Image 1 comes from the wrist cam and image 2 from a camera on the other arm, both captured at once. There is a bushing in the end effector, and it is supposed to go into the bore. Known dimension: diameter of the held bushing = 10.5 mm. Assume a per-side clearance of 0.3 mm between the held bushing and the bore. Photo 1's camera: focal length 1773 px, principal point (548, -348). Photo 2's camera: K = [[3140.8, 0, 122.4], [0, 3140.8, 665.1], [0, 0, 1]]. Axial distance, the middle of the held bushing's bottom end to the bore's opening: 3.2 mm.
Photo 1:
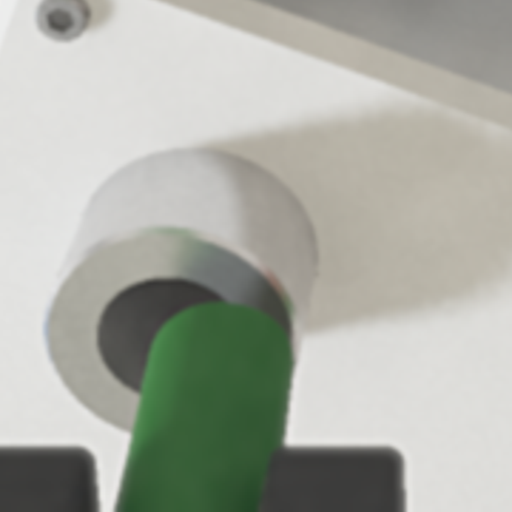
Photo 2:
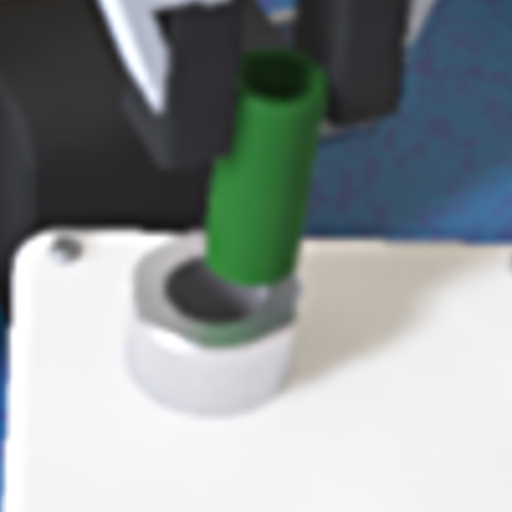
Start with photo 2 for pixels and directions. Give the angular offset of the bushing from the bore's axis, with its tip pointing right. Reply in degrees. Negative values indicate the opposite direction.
-3

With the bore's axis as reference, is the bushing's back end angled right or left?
Right

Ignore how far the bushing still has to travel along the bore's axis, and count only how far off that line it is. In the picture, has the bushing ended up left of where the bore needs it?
No

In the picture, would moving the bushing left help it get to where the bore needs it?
Yes

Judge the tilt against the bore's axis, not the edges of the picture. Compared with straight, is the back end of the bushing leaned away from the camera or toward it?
Away from the camera

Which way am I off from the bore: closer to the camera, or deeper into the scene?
Deeper into the scene.
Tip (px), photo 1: (222, 363)
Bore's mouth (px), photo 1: (171, 340)
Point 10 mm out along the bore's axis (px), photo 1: (141, 436)
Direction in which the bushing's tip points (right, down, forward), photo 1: [-0.05, -0.29, 0.95]
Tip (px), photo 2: (251, 254)
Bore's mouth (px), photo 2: (214, 289)
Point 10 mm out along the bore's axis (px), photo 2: (219, 220)
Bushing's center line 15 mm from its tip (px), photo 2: (267, 147)
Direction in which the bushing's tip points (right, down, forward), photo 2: [-0.08, 0.66, 0.75]
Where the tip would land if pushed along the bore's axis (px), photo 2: (249, 276)
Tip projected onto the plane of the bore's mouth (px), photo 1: (230, 333)
